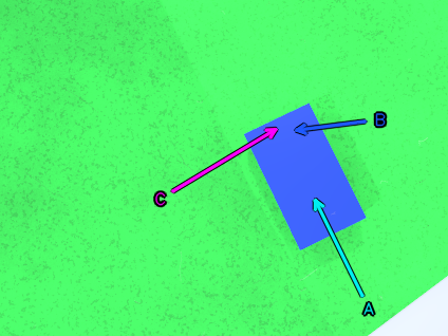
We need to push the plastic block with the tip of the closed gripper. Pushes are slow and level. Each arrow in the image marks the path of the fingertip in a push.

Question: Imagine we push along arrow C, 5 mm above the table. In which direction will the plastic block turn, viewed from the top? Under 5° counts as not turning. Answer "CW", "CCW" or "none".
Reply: CW
